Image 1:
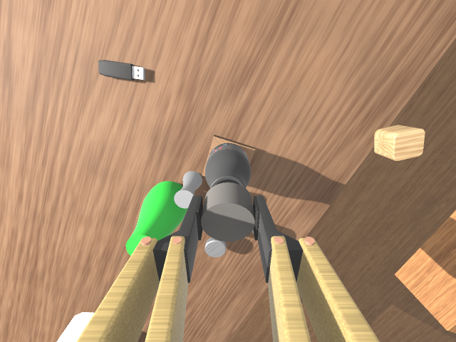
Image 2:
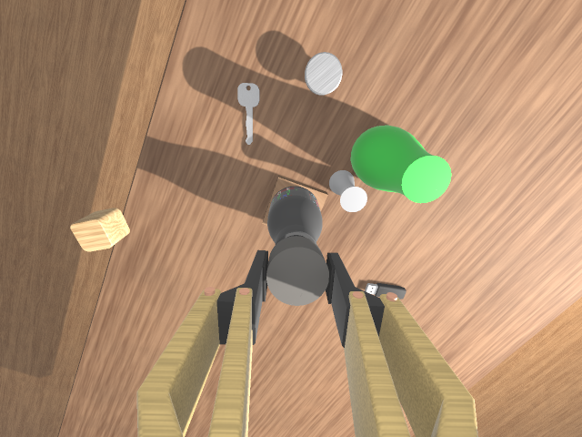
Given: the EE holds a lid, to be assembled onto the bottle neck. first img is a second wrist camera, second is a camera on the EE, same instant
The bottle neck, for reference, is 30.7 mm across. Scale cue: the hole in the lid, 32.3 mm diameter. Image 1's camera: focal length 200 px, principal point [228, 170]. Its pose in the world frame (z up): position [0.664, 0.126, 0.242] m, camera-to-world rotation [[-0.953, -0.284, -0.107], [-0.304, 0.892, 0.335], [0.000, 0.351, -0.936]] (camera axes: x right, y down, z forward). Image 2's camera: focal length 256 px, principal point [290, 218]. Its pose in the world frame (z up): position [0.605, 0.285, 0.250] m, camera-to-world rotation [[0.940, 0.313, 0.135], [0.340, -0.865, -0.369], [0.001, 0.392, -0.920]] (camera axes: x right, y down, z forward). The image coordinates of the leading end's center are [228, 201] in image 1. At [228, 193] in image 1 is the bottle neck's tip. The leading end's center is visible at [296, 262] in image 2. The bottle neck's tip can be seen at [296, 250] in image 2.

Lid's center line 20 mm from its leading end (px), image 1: [227, 220]
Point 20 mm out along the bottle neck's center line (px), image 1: [228, 205]
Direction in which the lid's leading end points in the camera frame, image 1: [0.02, -0.53, 0.85]
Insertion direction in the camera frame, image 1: [0.00, -0.35, 0.94]
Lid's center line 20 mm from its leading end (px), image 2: [297, 275]
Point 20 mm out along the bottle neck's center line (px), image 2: [296, 266]
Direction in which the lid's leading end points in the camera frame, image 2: [-0.03, -0.21, 0.98]
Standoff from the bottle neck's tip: 15 mm
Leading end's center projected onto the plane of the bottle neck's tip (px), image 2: [295, 250]
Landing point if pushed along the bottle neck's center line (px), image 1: [228, 192]
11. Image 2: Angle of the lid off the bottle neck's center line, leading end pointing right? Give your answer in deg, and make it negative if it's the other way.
-2
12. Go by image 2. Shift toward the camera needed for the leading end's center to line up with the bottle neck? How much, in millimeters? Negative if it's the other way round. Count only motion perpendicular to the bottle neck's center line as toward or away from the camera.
0
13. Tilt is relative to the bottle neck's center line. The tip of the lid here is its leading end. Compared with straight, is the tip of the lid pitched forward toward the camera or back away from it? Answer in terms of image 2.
The tip is pitched back away from the camera.
